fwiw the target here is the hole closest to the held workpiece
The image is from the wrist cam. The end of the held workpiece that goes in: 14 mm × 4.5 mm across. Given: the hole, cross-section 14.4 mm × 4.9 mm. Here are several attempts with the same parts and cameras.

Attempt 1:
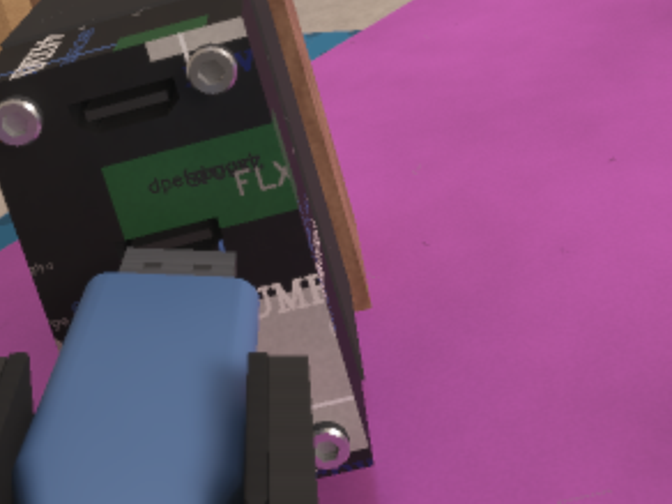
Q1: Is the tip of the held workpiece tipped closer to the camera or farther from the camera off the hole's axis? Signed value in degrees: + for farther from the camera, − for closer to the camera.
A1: -1

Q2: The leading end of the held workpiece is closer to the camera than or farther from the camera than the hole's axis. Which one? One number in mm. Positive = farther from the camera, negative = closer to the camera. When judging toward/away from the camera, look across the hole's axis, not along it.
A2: -0.7
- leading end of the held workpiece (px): (181, 264)
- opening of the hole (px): (170, 246)
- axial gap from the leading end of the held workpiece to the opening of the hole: 5.4 mm

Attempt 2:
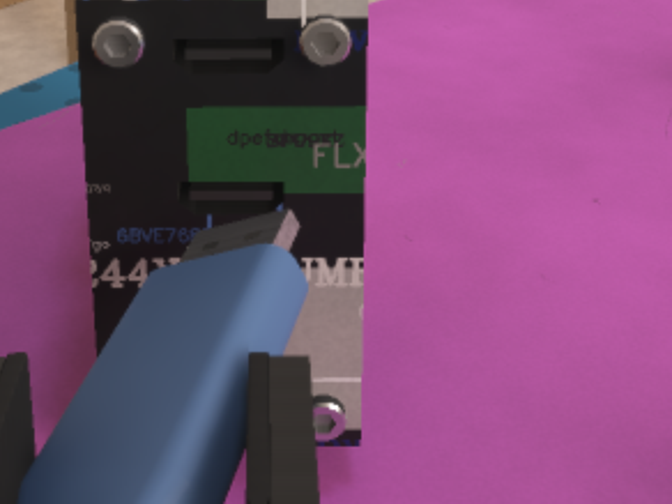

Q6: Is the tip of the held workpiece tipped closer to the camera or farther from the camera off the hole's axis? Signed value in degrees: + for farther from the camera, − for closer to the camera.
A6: -10

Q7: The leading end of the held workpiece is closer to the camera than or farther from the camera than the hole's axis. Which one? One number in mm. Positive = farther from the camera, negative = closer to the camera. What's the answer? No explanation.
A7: -0.4
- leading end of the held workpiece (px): (251, 233)
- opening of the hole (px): (231, 198)
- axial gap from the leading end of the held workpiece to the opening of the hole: 9.3 mm

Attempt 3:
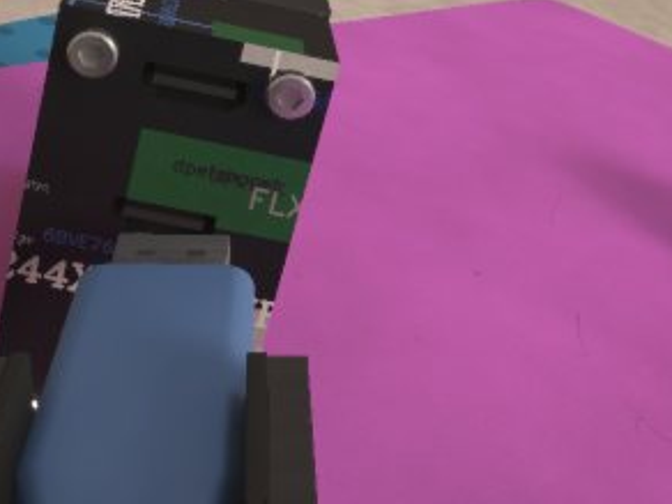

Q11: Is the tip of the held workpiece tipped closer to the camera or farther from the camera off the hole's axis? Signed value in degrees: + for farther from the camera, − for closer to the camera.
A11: -2

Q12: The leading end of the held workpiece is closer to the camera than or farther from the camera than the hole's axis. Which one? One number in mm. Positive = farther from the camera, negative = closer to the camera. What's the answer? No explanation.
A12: -2.0
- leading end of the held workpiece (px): (175, 248)
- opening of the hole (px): (162, 221)
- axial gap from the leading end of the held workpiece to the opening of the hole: 9.4 mm

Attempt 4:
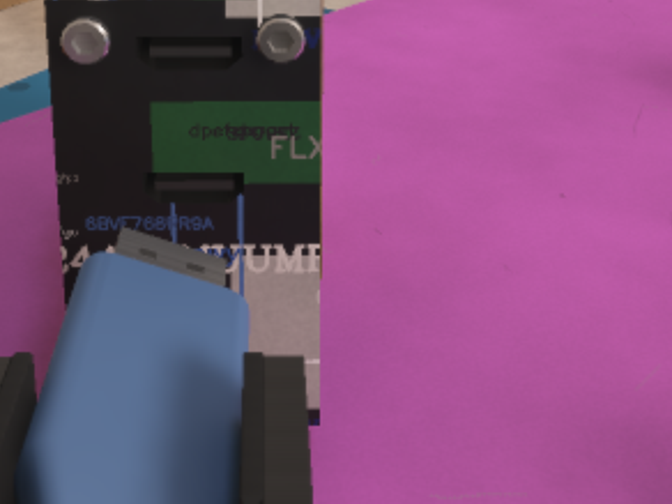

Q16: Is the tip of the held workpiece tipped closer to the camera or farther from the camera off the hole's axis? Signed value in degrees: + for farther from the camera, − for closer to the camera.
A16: 0

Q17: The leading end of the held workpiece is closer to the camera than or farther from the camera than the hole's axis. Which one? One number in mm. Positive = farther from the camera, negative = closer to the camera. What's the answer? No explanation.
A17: 2.4
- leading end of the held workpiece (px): (169, 256)
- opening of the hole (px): (193, 188)
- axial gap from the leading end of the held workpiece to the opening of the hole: 14.2 mm

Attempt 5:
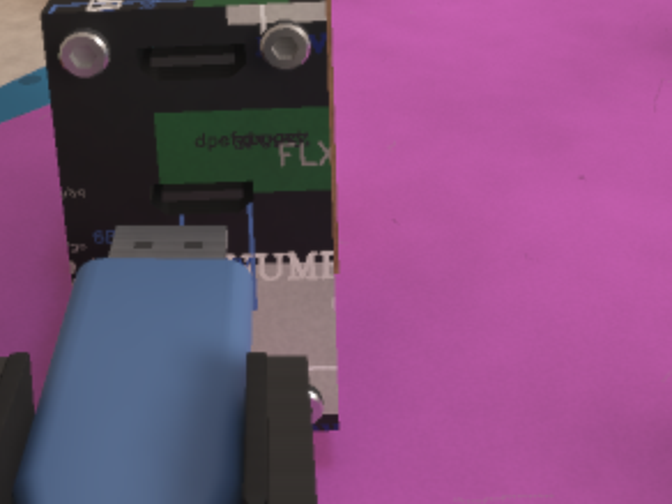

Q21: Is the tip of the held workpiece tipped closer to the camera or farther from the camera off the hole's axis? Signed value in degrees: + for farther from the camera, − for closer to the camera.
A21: -3

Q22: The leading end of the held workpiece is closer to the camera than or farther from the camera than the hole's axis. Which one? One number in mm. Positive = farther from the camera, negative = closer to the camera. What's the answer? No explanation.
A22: -0.2
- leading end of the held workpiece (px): (172, 239)
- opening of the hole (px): (201, 198)
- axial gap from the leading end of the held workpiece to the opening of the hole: 11.0 mm
